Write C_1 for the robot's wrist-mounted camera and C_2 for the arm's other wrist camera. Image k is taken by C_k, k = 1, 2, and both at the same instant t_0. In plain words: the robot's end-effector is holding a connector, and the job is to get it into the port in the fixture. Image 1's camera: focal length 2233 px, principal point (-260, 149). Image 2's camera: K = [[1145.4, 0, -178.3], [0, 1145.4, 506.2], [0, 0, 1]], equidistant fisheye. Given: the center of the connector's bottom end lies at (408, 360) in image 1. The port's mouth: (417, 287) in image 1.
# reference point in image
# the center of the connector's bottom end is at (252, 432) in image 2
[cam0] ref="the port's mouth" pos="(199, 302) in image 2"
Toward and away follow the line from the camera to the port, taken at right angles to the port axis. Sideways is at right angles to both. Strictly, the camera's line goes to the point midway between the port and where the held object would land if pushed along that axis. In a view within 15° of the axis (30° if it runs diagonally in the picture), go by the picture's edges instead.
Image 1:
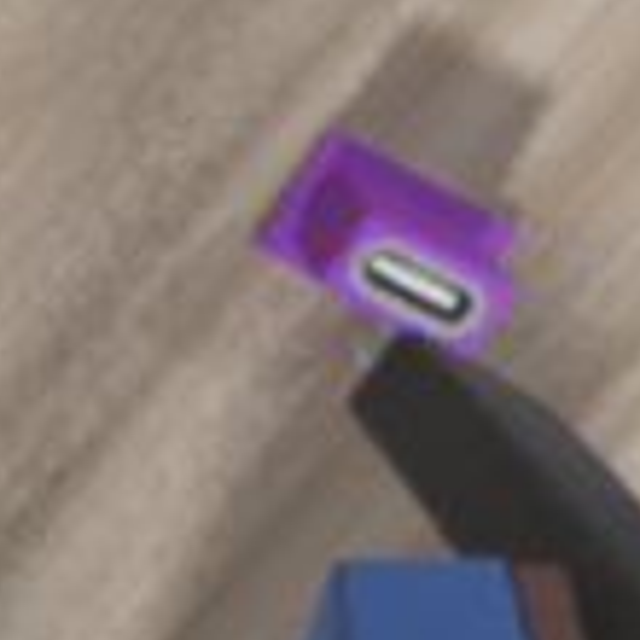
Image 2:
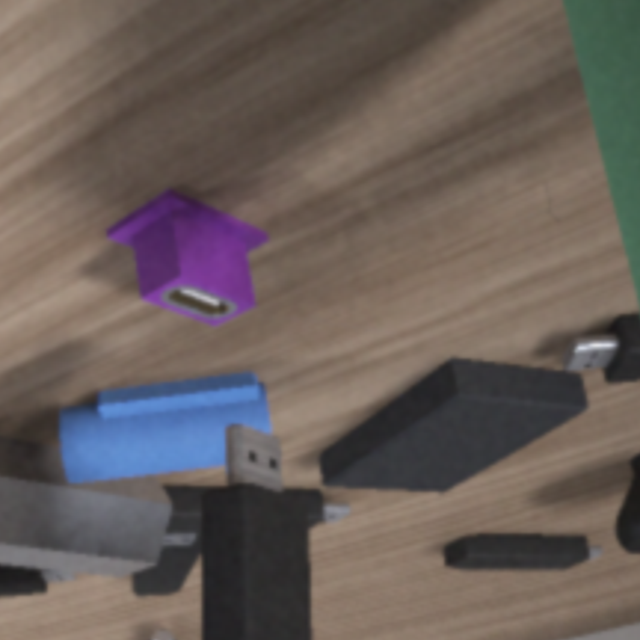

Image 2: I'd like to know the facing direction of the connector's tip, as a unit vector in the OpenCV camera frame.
[0.06, -0.97, 0.24]
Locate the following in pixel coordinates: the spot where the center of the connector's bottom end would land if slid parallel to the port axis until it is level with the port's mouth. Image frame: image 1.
(349, 262)
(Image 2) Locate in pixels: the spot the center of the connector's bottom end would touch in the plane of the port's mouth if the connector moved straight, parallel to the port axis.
(235, 311)
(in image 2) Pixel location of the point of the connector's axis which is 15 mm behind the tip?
(257, 572)
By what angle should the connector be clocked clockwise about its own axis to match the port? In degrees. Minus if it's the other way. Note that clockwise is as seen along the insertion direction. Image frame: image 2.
-2.6
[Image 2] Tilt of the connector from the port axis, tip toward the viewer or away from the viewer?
toward
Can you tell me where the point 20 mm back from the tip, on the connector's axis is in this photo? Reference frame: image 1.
(536, 510)
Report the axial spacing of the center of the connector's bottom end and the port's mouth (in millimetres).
14
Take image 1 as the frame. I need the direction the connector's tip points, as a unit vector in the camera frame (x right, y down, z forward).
[-0.06, -0.31, 0.95]
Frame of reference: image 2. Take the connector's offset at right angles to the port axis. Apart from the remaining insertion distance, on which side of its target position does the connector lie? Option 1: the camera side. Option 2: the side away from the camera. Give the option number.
2
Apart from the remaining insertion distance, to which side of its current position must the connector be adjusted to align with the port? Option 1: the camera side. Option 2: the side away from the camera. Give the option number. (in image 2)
1
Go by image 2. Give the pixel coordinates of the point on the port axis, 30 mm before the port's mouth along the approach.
(232, 572)
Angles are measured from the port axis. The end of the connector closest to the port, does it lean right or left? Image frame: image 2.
It leans right.
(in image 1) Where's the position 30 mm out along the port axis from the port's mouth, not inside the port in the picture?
(569, 521)
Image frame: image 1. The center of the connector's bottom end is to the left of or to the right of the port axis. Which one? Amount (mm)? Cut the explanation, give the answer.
5 mm left
